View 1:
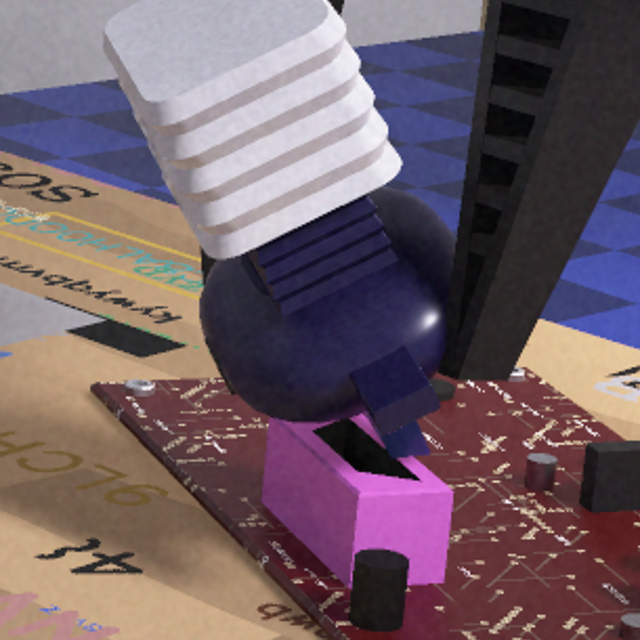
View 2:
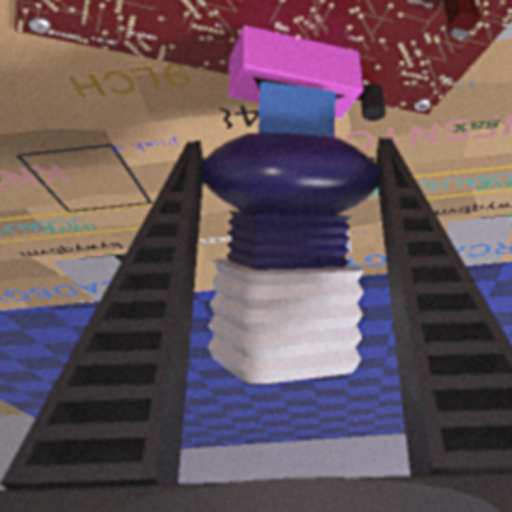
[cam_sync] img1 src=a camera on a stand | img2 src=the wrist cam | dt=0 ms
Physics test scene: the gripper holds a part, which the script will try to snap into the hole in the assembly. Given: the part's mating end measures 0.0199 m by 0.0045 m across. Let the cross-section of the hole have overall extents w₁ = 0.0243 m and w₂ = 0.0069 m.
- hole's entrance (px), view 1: (359, 449)
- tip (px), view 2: (295, 87)
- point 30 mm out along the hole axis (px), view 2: (301, 204)
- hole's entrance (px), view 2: (295, 94)
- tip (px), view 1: (391, 425)
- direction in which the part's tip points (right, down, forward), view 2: [0.04, -0.99, 0.10]

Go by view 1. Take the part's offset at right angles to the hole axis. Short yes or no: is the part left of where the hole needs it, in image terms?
No

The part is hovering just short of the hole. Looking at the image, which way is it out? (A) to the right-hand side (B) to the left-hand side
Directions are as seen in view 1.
A
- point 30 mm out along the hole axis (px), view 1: (382, 219)

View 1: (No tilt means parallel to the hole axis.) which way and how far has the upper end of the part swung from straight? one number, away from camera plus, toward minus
-19°
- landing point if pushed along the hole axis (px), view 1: (390, 442)
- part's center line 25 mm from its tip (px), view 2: (290, 195)
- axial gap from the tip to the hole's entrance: 2 mm

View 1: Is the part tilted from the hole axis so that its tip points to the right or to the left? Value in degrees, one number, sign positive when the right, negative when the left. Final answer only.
24

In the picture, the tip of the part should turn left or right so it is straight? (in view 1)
left

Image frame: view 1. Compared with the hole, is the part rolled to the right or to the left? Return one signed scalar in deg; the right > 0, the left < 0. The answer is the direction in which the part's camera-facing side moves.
-7

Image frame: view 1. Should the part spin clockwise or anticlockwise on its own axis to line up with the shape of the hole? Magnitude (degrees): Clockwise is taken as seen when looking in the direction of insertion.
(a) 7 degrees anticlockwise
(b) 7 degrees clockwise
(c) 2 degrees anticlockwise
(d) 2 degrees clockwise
a
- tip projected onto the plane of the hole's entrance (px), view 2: (294, 79)

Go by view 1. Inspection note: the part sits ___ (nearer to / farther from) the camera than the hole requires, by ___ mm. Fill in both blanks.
Farther from, 4 mm

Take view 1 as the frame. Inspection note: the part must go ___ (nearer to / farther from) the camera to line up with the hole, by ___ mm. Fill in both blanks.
Nearer to, 4 mm
